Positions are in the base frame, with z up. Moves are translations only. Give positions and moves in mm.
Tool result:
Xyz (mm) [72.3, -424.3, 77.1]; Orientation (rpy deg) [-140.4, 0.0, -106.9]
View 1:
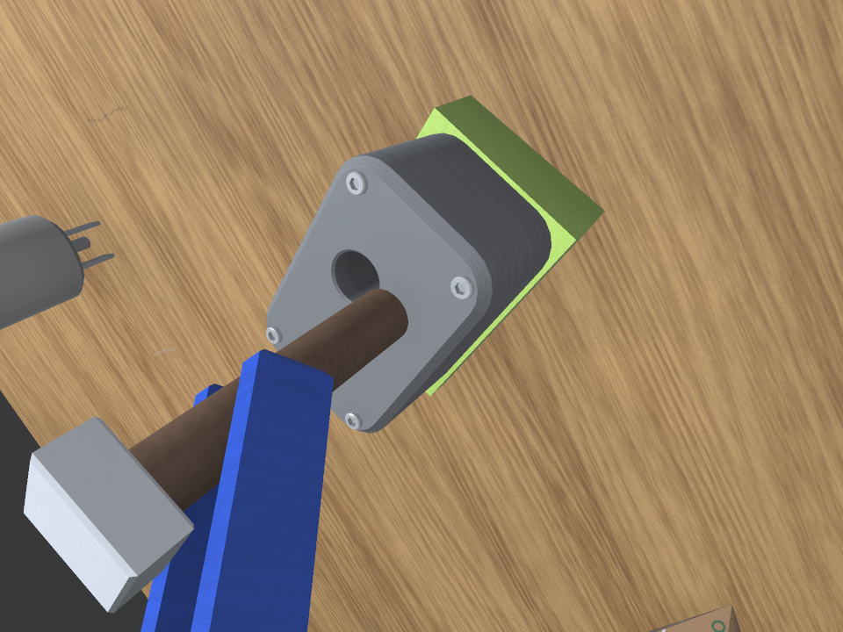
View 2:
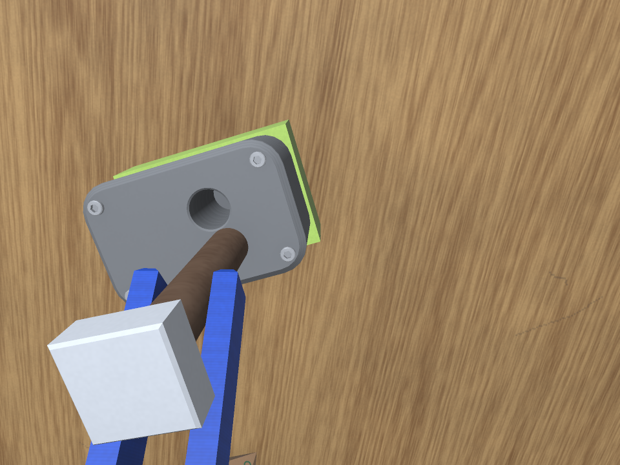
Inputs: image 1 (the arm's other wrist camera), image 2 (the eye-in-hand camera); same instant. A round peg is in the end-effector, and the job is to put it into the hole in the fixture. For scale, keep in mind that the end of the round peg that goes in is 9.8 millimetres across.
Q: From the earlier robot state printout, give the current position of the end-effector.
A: [72.3, -424.3, 77.1]
